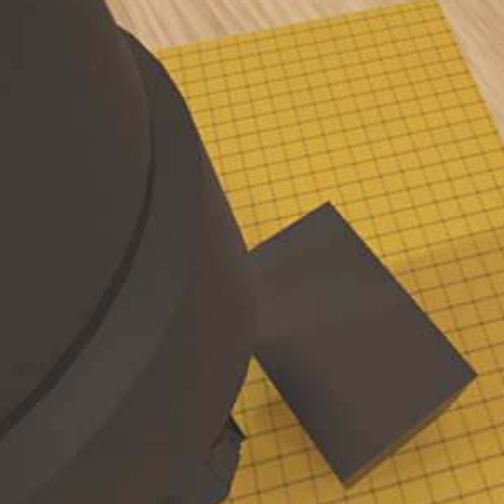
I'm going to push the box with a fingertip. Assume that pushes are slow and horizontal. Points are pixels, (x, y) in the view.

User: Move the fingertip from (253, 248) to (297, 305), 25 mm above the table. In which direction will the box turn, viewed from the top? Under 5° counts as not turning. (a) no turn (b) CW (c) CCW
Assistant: a
